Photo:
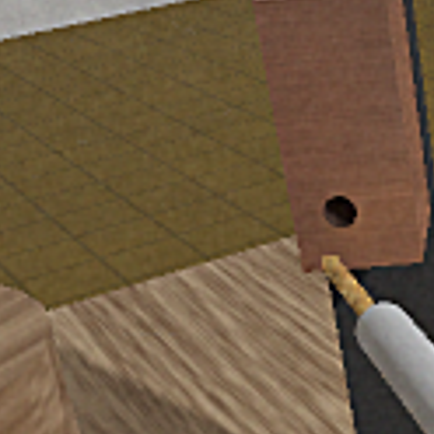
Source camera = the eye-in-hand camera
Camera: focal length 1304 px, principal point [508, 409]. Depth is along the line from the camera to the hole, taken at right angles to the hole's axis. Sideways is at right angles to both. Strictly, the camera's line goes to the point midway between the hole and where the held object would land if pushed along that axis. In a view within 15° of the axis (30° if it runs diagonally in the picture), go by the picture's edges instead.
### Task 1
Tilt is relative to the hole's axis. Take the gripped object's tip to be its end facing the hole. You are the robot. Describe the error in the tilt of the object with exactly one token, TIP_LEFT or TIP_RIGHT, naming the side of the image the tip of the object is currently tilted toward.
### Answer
TIP_LEFT
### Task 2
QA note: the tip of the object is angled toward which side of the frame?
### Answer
Left
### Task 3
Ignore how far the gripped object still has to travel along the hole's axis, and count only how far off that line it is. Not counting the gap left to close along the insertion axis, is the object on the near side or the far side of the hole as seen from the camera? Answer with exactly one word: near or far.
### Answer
far
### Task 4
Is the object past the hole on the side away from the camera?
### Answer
Yes
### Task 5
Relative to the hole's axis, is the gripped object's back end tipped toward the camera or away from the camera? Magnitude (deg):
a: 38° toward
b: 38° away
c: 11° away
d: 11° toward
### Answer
d
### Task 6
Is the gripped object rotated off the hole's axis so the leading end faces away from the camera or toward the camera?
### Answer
Away
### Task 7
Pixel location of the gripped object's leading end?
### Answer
[323, 256]
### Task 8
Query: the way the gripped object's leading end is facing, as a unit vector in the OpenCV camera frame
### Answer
[-0.36, -0.40, 0.85]
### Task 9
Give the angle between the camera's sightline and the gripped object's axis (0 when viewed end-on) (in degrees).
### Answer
22
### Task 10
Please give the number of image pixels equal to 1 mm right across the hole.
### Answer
6.2
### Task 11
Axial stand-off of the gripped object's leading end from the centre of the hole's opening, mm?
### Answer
2 mm
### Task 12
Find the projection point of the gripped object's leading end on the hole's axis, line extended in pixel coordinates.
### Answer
[338, 216]
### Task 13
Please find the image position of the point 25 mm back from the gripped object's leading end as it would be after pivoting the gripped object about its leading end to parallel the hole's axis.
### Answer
[302, 321]
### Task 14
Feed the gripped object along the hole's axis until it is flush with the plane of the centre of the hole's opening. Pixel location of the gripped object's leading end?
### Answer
[325, 251]
